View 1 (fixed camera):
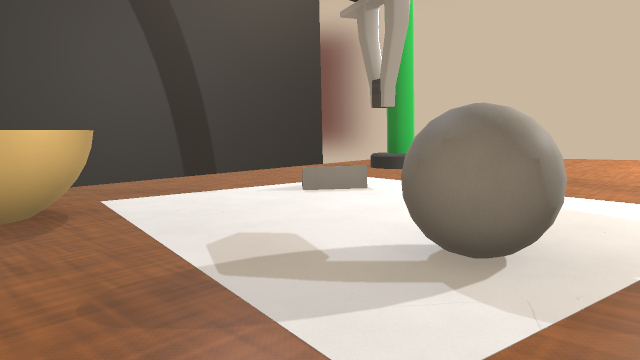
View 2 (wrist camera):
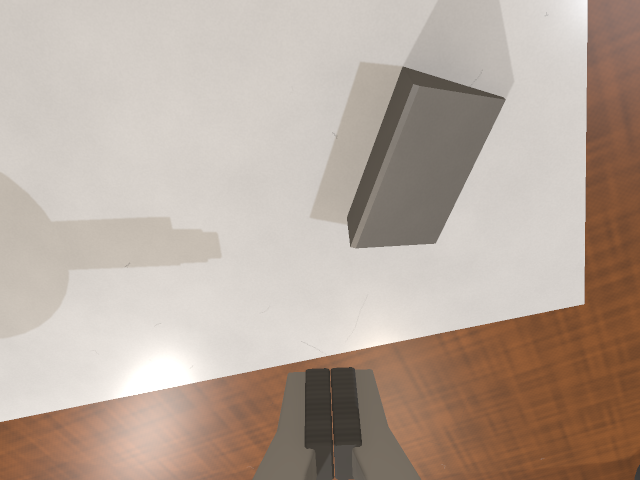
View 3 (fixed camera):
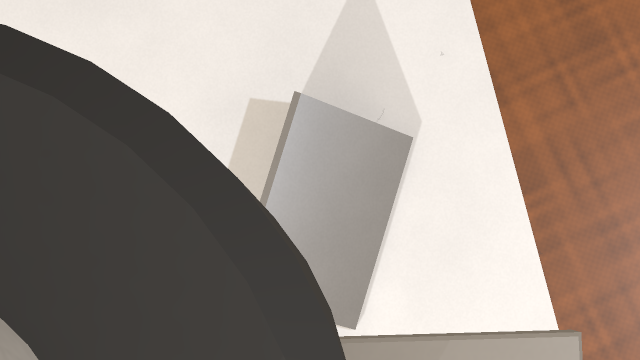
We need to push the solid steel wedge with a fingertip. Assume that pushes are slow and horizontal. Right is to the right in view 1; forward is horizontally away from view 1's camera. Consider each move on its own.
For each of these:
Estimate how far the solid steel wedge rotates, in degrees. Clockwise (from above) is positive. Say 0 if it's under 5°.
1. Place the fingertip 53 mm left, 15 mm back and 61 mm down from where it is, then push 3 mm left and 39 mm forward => 51
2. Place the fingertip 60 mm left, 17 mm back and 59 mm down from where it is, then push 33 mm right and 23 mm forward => -16
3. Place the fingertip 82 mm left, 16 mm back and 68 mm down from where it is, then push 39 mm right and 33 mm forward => 22
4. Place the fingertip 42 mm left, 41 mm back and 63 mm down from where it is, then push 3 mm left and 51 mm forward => 0
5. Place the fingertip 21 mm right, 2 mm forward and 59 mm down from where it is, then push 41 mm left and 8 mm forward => 0
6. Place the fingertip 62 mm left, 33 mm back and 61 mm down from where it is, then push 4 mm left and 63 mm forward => 53
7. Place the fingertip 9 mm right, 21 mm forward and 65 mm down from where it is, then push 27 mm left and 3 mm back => 0
